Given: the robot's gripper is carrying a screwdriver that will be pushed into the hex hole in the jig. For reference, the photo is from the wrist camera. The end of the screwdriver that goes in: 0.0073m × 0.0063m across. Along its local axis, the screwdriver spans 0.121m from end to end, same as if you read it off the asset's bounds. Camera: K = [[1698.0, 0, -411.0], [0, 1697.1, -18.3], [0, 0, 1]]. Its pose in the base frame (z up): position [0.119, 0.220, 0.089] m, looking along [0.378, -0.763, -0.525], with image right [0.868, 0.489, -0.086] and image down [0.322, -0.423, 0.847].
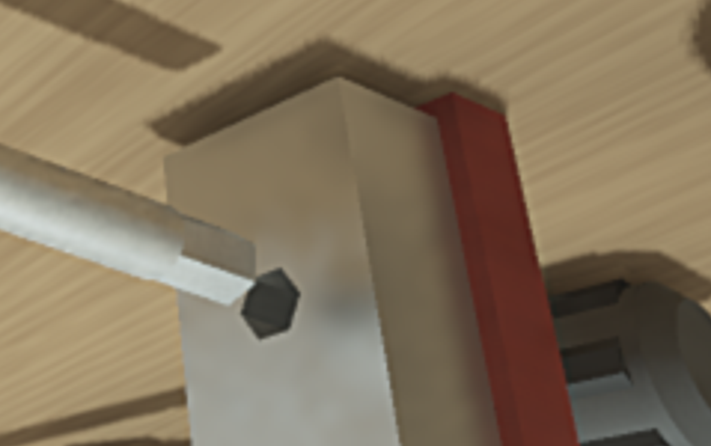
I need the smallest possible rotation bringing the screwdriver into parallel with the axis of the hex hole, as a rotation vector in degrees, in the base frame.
[0, 0, 0]
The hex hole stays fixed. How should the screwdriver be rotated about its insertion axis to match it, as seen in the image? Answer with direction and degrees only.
clockwise 20.1 degrees
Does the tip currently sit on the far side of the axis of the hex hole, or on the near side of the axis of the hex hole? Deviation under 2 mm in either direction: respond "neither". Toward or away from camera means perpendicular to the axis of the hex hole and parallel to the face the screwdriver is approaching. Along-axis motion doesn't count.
neither
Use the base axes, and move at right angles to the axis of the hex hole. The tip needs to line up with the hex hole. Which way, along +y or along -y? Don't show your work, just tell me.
-y
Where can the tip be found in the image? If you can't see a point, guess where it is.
(232, 269)
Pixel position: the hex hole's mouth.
(269, 303)
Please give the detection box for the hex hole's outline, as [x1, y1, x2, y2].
[241, 268, 299, 339]
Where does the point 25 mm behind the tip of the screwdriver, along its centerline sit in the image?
(31, 197)
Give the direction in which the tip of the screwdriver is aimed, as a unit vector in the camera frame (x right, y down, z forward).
[0.87, 0.32, 0.38]
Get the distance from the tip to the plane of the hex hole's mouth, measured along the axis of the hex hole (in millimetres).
7.3 mm
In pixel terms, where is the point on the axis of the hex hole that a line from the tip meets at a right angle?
(215, 284)
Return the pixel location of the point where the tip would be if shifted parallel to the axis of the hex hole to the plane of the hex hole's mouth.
(287, 288)
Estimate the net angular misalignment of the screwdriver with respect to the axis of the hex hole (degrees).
0.0°
